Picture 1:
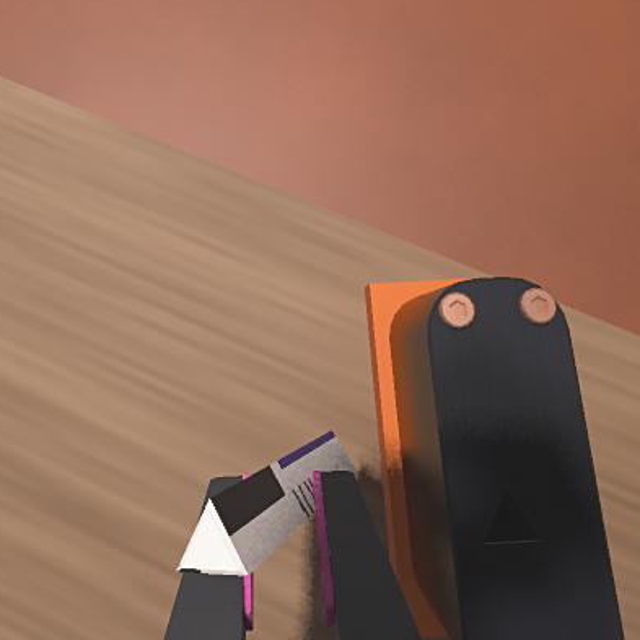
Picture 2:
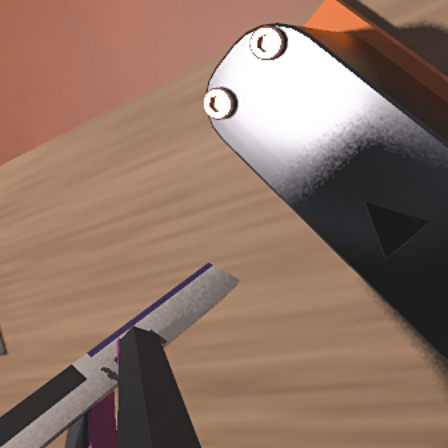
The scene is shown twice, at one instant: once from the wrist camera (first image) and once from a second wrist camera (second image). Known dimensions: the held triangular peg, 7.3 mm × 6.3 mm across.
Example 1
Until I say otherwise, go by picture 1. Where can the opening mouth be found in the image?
x=511, y=523

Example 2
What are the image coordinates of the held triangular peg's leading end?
x=334, y=457

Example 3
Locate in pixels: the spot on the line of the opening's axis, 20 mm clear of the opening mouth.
x=562, y=561

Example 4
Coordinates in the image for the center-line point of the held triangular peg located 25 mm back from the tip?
x=292, y=488

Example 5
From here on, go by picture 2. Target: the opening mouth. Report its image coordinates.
x=392, y=228

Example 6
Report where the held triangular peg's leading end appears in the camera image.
x=225, y=279

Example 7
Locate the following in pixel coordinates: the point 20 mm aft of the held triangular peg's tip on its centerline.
x=152, y=337

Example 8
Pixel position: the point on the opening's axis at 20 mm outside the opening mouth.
x=362, y=266

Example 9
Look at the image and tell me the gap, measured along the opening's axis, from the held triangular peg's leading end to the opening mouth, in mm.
2.3 mm

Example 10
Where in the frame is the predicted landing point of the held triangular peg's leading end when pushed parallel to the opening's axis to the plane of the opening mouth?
x=231, y=275

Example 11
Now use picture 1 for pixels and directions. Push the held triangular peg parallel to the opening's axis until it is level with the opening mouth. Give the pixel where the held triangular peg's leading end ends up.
x=333, y=454

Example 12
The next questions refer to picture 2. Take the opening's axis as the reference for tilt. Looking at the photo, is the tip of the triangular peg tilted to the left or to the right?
To the right.

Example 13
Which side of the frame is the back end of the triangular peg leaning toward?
Left

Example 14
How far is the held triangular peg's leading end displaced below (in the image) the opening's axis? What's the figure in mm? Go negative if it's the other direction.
14.4

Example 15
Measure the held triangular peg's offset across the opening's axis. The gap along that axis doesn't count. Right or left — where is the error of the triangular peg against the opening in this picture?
Left

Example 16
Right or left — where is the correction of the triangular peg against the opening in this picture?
Right

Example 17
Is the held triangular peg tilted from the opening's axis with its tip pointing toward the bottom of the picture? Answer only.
no

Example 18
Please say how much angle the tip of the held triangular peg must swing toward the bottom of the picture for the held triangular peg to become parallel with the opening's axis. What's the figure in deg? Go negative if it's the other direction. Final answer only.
13

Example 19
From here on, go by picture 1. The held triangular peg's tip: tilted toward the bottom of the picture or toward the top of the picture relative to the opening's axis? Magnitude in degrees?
up, 1°

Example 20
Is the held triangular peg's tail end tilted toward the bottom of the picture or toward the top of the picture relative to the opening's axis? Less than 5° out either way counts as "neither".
neither

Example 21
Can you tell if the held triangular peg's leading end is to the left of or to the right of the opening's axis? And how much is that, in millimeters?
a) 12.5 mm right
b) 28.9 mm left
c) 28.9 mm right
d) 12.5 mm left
b
